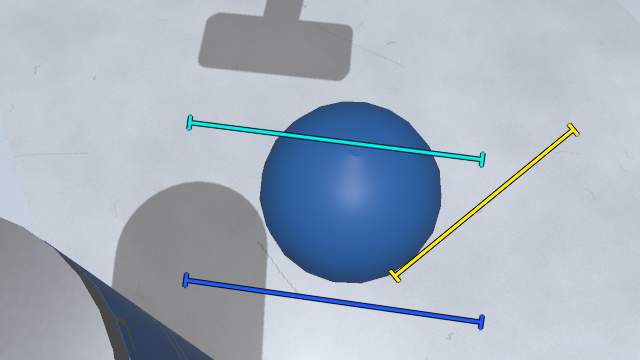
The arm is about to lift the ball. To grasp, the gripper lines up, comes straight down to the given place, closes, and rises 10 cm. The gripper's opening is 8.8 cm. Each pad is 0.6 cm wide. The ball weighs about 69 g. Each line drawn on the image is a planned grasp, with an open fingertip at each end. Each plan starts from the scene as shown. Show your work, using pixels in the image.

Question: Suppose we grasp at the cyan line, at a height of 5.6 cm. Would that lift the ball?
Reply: Open fingertips: [189, 122] and [482, 159]
Way in: clear.
The fingers overlap it by 0.5 cm from their tips.
They meet a corner or a slope.
That's too steep for friction to hold.
Answer: No

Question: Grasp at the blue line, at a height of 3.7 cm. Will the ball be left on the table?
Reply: Open fingertips: [185, 280] and [481, 322]
Way in: clear.
Between the pads: nothing. They close 0.7 cm to the side of it.
Answer: Yes
